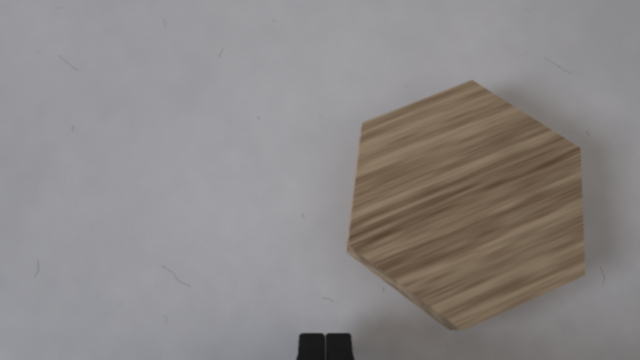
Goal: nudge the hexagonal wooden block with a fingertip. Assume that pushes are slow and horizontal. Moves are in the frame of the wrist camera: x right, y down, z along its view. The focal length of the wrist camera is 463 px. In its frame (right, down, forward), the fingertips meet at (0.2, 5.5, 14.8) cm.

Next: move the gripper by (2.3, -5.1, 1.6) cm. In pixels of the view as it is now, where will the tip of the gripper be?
(388, 191)

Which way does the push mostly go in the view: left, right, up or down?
up

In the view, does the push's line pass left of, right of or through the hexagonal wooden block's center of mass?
Left of it

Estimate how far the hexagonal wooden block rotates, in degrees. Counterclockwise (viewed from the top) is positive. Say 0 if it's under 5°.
-26
